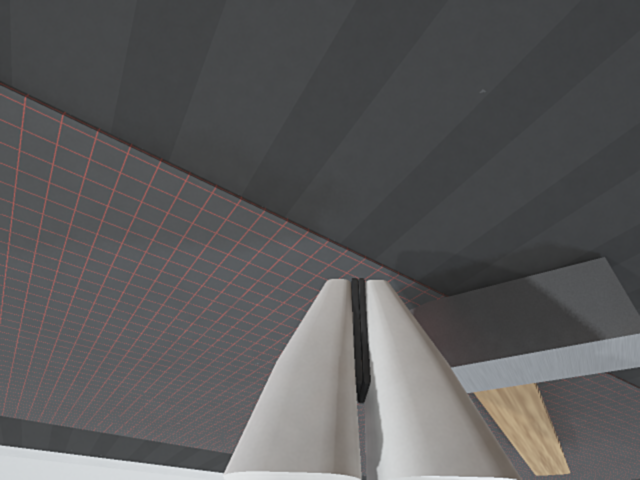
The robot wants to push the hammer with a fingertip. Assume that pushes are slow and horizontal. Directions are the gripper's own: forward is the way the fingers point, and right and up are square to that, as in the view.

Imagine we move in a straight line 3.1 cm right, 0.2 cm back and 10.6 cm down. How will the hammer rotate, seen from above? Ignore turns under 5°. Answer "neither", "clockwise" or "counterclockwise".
counterclockwise

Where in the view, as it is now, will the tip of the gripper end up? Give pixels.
(400, 409)

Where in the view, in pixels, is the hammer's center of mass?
(497, 354)
